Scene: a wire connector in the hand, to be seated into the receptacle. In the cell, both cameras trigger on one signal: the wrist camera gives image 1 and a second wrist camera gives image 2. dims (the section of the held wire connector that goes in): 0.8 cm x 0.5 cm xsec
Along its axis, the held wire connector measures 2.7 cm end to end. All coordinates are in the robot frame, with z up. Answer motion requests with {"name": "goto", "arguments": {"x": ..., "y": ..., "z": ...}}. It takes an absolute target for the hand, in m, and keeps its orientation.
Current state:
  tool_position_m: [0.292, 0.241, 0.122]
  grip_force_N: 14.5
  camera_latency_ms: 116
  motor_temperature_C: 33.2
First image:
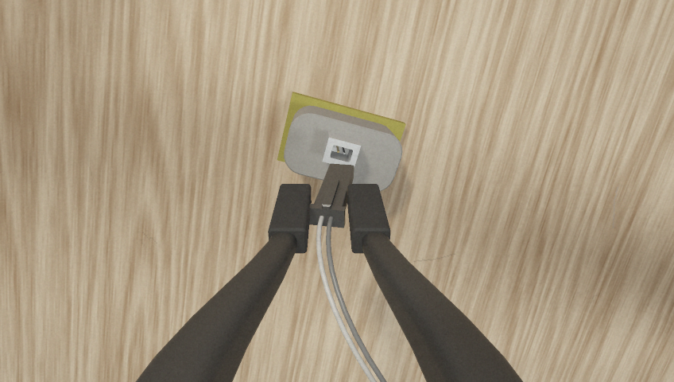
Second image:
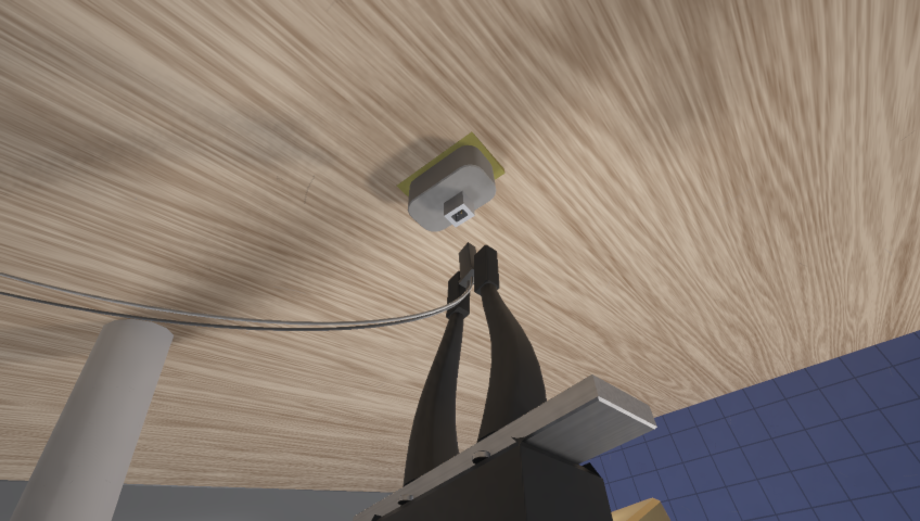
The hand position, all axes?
[0.292, 0.241, 0.122]
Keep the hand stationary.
{"name": "goto", "arguments": {"x": 0.292, "y": 0.241, "z": 0.122}}
